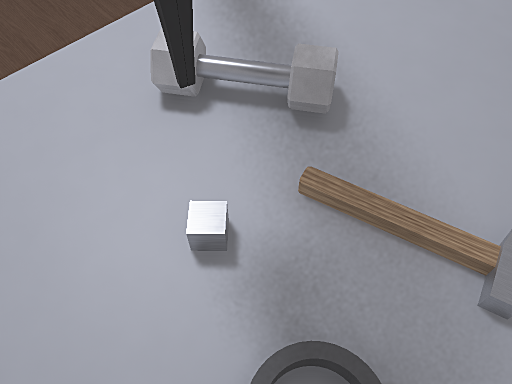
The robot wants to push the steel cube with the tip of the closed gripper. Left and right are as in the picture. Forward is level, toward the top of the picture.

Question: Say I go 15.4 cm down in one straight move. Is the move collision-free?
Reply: No.
